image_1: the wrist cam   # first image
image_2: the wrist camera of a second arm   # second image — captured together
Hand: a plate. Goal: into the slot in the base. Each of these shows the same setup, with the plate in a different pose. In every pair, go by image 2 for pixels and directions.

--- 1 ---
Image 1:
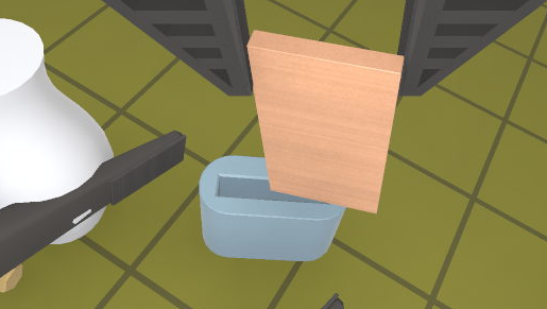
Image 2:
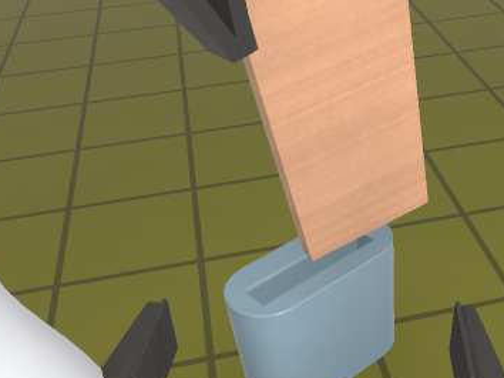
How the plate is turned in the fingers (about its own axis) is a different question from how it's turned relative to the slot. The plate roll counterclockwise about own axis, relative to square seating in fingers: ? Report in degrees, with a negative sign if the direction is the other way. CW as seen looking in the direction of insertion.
-14

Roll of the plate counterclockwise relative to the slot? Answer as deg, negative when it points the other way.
-14

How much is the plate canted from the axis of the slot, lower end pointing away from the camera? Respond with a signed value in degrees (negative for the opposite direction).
5

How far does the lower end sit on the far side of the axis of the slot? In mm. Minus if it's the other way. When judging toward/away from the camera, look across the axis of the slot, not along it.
7.6

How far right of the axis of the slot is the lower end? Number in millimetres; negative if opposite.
14.5

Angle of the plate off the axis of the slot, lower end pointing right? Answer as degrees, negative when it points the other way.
7
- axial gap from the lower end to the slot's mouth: 4.5 mm

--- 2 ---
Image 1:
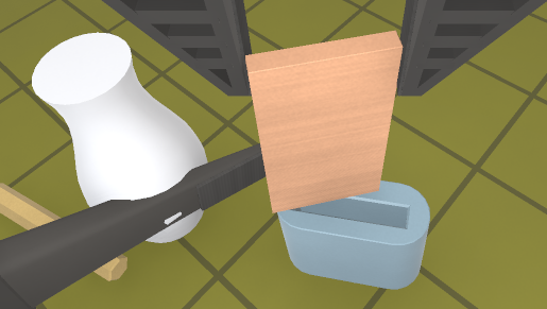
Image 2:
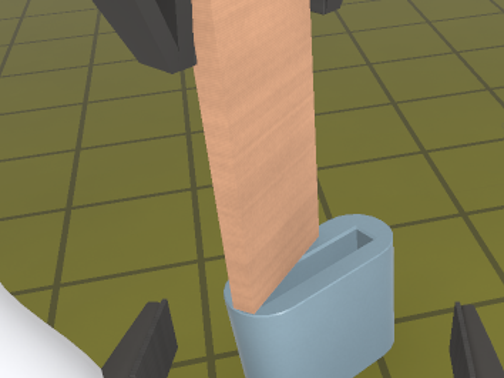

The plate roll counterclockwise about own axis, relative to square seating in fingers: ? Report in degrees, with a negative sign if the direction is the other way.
13

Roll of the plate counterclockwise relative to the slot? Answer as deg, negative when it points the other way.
25

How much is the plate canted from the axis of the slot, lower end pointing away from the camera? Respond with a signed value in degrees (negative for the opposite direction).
-1

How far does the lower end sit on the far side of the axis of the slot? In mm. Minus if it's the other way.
-2.6

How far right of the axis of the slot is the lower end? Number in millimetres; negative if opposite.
-8.5

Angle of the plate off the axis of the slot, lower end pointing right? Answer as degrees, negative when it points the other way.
-4
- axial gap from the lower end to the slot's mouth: 1.2 mm
